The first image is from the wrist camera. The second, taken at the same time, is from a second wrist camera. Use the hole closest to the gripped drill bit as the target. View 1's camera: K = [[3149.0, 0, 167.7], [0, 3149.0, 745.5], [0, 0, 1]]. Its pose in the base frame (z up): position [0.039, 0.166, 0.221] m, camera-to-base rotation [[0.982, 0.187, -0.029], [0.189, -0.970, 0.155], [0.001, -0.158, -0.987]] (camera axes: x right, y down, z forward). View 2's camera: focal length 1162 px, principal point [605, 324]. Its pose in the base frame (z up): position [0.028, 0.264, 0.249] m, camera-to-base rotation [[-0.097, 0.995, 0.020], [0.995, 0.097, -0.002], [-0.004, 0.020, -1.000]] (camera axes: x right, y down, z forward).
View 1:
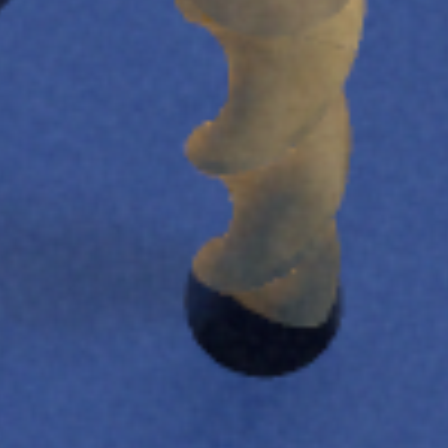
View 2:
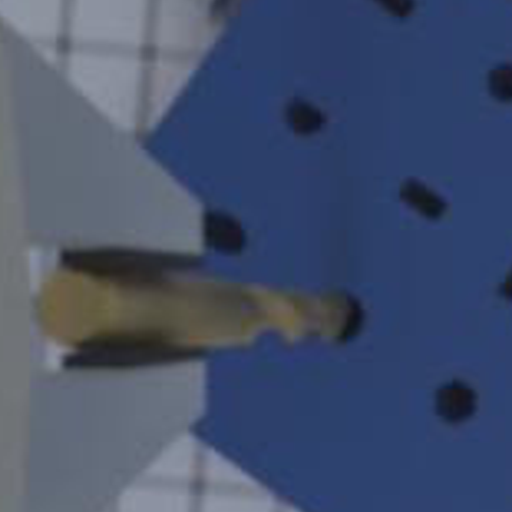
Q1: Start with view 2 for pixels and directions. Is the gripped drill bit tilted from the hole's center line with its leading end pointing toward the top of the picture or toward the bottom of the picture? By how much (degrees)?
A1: Down, 1°
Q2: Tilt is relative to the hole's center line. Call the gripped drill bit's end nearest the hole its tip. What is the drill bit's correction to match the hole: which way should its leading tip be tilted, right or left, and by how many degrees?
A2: Left, 2 degrees
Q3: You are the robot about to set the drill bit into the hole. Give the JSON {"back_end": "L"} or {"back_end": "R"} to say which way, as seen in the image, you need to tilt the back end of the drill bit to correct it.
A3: {"back_end": "R"}
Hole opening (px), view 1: [263, 300]
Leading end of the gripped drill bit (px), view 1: [266, 281]
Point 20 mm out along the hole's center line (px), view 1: [276, 180]
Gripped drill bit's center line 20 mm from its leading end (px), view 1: [267, 169]
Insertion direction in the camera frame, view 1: [0.00, 0.16, 0.99]
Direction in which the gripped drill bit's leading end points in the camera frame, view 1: [0.03, 0.13, 0.99]
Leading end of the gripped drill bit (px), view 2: [334, 317]
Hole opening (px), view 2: [338, 317]
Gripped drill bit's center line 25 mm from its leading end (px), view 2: [287, 315]
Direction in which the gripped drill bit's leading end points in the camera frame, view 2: [0.04, 0.01, 1.00]
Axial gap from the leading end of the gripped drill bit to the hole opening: 3 mm
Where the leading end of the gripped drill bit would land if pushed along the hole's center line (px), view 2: [339, 317]
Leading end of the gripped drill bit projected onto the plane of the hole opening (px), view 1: [264, 299]
